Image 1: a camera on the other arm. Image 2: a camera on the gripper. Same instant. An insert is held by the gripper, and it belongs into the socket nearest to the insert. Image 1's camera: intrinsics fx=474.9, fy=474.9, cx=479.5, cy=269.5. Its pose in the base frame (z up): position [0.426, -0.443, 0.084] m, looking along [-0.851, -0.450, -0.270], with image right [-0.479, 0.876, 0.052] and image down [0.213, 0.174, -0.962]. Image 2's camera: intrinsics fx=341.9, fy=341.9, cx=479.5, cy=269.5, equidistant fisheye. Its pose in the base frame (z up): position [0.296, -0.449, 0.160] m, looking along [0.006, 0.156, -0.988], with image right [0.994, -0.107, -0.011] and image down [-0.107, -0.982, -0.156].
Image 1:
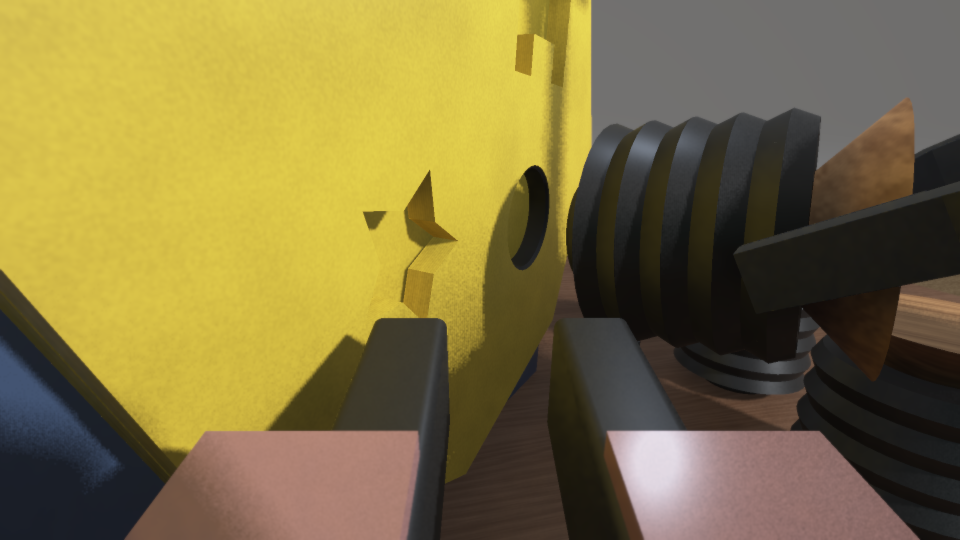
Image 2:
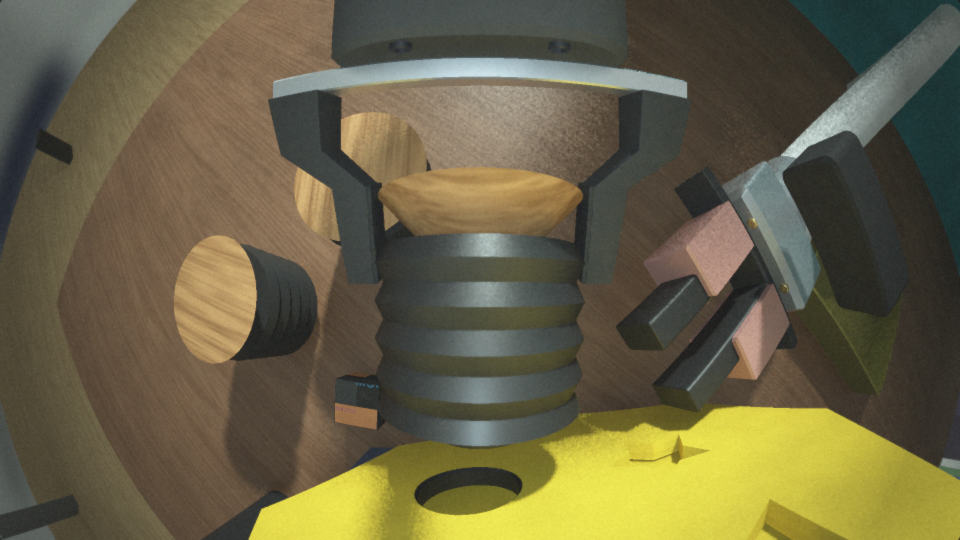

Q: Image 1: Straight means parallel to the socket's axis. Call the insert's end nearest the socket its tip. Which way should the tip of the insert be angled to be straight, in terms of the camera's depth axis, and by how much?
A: Toward the camera, 8°

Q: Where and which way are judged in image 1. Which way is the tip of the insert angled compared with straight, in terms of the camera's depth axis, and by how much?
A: Away from the camera, 8°

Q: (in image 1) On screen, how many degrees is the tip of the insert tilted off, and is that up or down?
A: 5°, down

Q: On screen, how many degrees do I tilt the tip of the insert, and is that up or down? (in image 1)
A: 5°, up

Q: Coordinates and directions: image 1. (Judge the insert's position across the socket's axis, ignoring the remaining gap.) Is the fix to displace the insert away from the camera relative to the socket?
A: Yes
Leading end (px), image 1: (587, 230)
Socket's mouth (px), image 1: (530, 218)
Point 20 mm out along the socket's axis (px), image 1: (592, 227)
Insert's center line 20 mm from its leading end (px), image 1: (658, 233)
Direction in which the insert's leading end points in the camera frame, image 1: [-0.82, -0.09, 0.57]
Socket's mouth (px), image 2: (468, 488)
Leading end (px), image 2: (479, 427)
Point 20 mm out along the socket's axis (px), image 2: (460, 430)
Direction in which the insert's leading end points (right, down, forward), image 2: [-0.01, 1.00, -0.04]
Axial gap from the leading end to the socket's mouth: 20 mm
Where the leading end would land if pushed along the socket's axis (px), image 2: (486, 486)
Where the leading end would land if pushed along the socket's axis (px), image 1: (523, 221)

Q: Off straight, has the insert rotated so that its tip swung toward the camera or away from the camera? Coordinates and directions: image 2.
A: Away from the camera

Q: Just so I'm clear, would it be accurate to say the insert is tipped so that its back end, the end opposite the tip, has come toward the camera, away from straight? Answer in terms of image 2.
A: Yes
